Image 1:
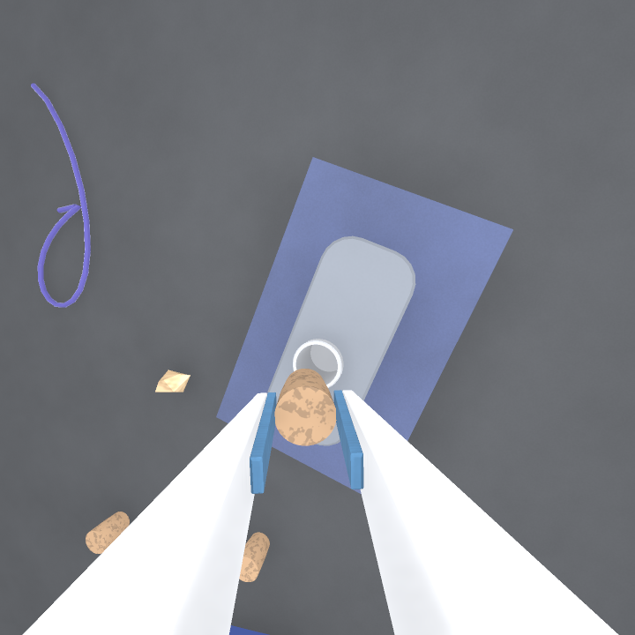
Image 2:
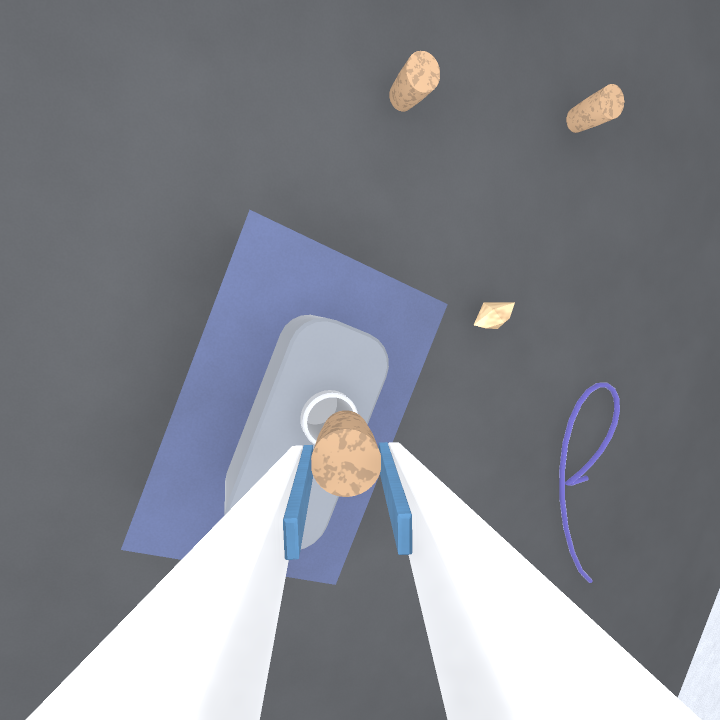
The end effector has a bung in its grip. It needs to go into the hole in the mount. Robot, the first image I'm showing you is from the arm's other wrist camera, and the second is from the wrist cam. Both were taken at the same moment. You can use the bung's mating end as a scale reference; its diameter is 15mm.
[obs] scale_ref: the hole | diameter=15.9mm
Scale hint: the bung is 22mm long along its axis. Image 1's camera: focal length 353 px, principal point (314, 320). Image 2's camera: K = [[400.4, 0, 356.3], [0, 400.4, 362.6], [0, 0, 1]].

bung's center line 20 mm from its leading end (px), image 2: (346, 459)
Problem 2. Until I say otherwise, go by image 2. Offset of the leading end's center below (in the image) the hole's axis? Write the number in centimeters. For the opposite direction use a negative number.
-0.3
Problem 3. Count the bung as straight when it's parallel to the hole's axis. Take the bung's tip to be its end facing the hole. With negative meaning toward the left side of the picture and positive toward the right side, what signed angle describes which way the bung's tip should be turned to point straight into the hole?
-16°
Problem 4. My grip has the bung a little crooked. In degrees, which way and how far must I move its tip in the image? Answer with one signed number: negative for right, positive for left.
16°
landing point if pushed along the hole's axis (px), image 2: (328, 413)
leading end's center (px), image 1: (304, 388)
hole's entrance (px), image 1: (316, 365)
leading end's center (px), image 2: (345, 432)
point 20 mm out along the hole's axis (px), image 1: (301, 380)
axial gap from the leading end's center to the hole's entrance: 1.9 cm
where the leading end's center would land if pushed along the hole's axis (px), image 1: (318, 372)
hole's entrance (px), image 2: (331, 421)
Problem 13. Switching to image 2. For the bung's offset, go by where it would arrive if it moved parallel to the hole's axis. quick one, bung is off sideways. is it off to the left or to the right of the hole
to the left
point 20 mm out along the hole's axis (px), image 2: (348, 441)
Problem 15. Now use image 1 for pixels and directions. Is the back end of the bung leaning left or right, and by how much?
Right, 16°
